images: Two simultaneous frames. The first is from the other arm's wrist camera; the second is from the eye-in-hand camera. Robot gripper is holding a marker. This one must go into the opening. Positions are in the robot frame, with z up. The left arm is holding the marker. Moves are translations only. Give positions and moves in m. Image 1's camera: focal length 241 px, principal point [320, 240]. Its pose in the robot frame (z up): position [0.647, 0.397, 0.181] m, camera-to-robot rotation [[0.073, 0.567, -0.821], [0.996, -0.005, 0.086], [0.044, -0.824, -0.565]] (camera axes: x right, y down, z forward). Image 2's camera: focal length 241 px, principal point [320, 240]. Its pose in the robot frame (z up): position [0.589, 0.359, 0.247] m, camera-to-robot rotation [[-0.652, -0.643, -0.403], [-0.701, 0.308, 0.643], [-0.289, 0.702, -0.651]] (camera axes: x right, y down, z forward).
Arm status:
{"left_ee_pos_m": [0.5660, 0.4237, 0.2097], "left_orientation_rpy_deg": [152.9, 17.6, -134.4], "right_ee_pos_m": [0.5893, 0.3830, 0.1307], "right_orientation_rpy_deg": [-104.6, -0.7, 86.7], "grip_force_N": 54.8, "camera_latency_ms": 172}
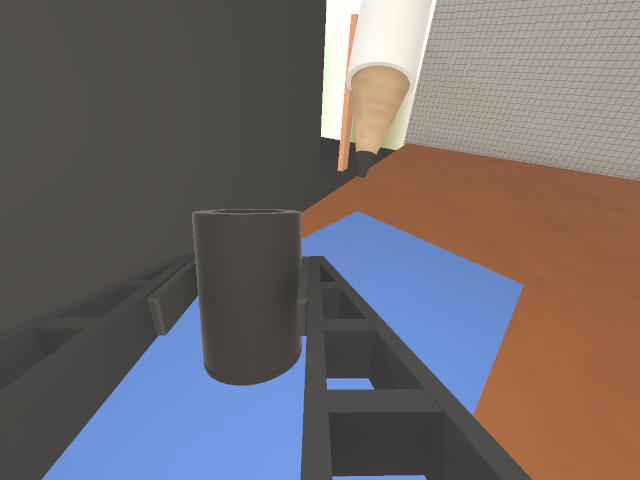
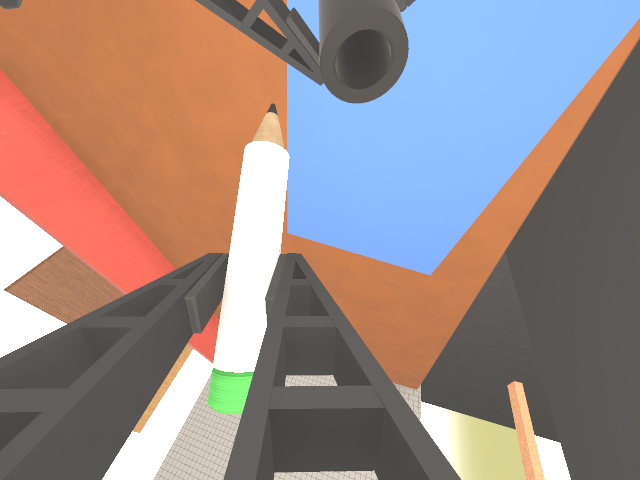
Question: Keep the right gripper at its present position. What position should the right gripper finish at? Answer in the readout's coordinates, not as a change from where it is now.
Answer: [0.5893, 0.3830, 0.1307]
